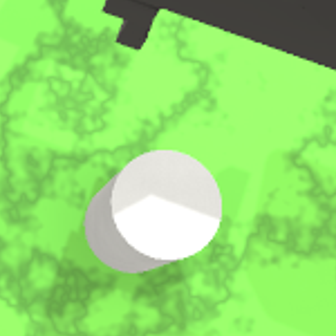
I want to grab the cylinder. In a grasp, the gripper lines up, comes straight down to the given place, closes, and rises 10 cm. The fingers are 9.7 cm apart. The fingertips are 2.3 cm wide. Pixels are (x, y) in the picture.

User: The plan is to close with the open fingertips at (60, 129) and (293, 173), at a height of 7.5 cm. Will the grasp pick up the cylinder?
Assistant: No.
